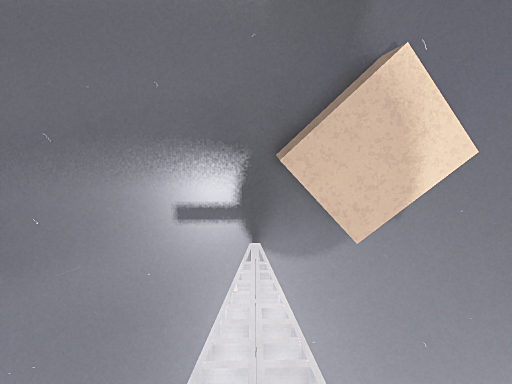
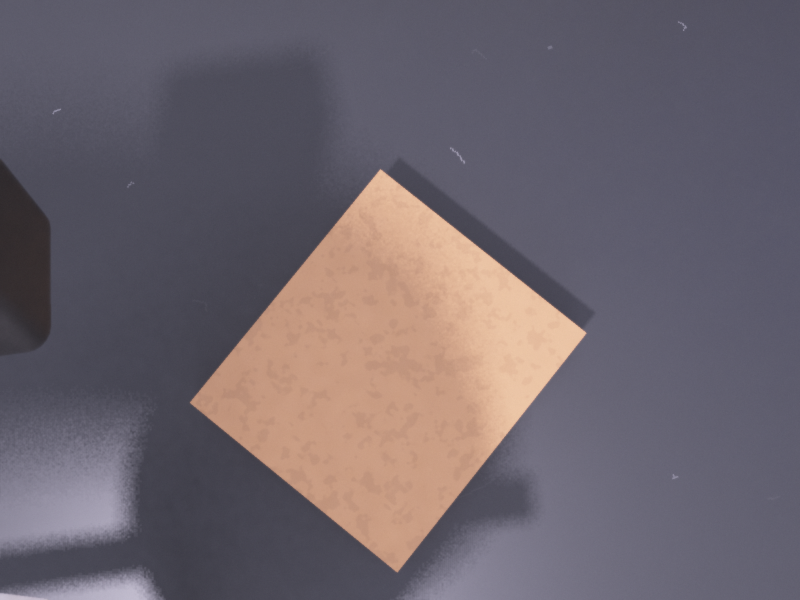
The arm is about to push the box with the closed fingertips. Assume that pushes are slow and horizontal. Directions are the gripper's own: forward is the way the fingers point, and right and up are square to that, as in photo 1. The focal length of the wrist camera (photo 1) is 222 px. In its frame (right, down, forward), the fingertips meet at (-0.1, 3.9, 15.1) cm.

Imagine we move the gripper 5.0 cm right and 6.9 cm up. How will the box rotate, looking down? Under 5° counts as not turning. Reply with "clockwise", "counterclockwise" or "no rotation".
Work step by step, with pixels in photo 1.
The push goes from (254, 249) to (338, 145).
In photo 1, it goes mostly up.
The center of mass is at (368, 153).
The push's line passes left of the center of mass.
Pushing up, left of the center of mass, turns it clockwise.
Answer: clockwise

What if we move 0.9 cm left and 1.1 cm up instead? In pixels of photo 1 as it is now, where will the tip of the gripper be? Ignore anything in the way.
(241, 234)

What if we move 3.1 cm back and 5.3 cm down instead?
(256, 351)

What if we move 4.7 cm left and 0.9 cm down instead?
(186, 261)

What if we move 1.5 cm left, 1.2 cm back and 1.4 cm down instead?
(231, 278)

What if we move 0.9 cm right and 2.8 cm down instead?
(268, 283)
